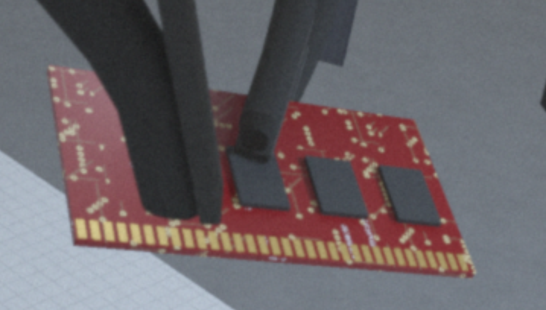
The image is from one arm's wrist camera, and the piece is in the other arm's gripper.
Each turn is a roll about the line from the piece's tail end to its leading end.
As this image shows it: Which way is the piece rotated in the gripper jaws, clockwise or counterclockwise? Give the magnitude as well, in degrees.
14 degrees clockwise

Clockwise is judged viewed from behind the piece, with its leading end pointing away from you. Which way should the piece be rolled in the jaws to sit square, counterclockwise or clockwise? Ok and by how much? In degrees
14 degrees clockwise
